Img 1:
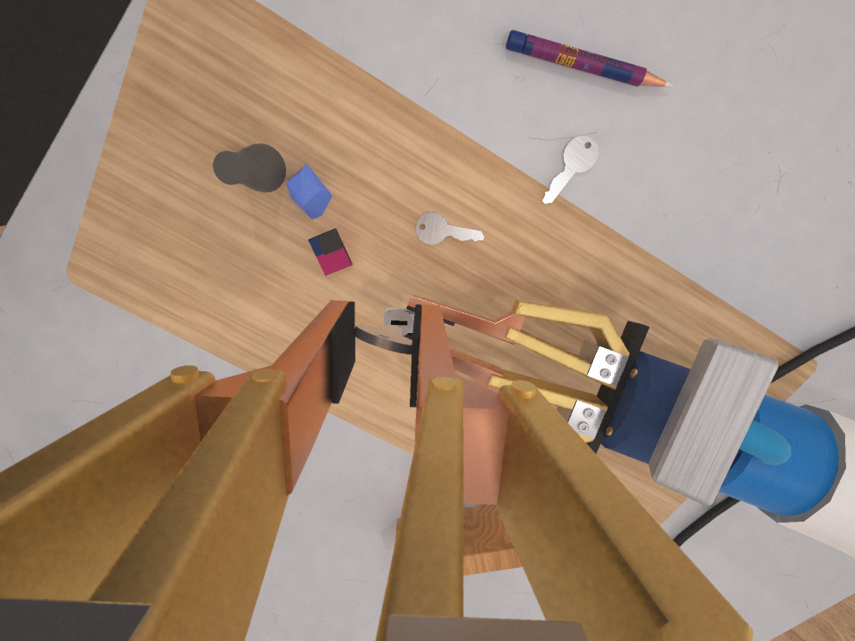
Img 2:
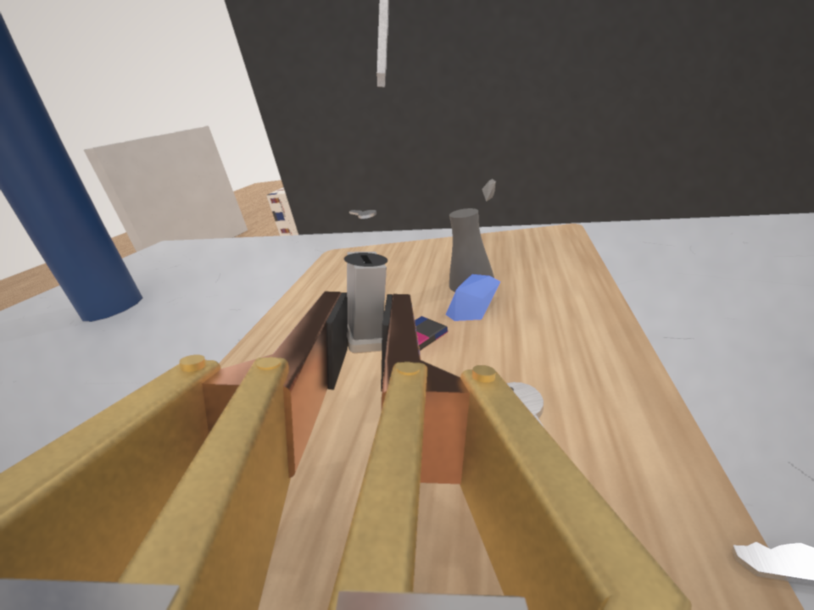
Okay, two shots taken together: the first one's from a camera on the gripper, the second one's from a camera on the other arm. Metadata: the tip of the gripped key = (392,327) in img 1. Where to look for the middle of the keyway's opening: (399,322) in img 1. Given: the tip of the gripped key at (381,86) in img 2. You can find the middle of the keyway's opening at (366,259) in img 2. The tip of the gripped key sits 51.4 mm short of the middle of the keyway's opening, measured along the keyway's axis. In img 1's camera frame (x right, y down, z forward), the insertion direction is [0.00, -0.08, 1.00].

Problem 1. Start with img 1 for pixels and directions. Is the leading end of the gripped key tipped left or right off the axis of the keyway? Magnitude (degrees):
0°

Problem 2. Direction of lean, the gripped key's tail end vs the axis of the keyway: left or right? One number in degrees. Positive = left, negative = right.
0

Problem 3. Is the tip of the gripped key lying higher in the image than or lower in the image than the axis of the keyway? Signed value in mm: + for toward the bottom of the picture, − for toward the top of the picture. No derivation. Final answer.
-3

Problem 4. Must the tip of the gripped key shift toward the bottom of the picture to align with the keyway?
yes

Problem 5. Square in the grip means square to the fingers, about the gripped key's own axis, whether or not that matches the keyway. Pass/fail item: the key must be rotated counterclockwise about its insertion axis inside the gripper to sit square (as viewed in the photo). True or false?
True

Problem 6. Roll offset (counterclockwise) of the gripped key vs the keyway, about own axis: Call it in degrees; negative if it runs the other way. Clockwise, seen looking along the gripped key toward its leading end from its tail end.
-16

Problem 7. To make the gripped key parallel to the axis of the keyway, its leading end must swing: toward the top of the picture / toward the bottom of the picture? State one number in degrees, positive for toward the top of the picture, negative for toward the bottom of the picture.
0

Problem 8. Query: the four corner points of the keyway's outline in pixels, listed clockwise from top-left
(390,320), (407,321), (407,325), (390,324)

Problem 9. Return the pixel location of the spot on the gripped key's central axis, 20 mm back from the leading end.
(388,333)

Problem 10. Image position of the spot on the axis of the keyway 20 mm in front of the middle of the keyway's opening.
(396,326)

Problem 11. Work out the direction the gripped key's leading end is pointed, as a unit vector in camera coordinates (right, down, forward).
[0.00, -0.08, 1.00]

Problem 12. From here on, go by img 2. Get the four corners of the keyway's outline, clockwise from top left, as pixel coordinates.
(359,255), (366,255), (372,263), (365,264)

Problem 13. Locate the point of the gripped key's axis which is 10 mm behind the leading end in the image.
(382,45)

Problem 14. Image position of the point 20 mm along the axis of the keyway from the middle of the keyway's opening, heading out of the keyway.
(368,198)

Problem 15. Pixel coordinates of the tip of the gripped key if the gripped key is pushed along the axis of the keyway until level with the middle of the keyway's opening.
(374,259)

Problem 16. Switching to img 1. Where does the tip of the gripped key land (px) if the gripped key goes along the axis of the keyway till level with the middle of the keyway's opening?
(399,317)

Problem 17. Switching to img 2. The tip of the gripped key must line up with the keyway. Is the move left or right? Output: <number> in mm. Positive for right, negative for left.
-3

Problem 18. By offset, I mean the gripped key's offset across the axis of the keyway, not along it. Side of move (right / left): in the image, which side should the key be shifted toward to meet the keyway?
Left
